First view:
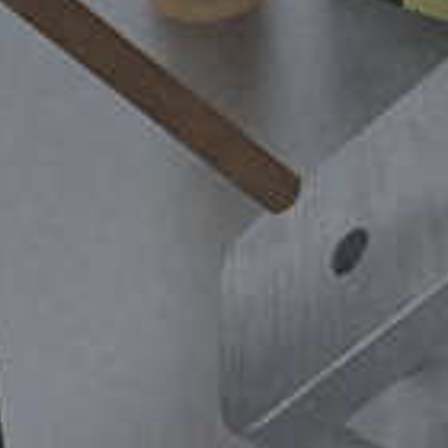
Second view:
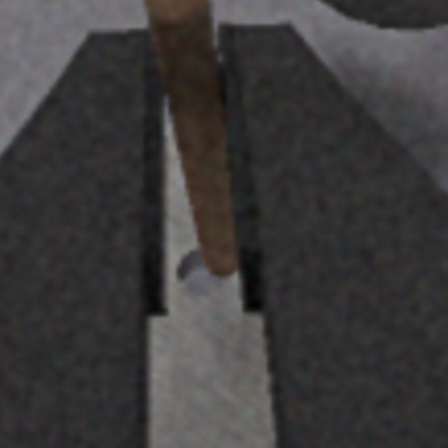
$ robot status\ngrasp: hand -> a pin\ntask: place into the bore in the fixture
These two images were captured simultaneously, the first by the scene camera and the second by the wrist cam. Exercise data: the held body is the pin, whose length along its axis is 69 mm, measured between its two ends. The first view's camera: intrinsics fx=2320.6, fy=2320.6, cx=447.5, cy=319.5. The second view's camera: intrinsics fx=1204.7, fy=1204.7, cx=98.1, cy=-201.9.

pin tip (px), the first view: (287, 197)
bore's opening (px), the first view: (349, 251)
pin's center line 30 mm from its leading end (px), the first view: (93, 43)
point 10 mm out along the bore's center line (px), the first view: (284, 209)
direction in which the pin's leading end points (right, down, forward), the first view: [0.64, 0.51, 0.57]
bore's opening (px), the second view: (200, 272)
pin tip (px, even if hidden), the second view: (222, 256)
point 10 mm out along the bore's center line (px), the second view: (197, 242)
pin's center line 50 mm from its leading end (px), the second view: (193, 91)
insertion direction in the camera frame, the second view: [0.10, 0.67, 0.74]
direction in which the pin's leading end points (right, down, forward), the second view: [0.13, 0.60, 0.79]
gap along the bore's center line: 8.9 mm
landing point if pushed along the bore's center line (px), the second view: (224, 283)
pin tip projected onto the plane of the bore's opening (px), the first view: (344, 234)

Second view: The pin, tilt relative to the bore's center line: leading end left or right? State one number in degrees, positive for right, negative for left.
2

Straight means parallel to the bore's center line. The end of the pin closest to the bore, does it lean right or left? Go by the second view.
It leans right.

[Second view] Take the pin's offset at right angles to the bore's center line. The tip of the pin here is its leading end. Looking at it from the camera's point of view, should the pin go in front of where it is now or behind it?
behind

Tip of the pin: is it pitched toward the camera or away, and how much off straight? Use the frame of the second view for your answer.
Away, 5°

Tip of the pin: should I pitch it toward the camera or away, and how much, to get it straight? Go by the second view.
Toward, 5°
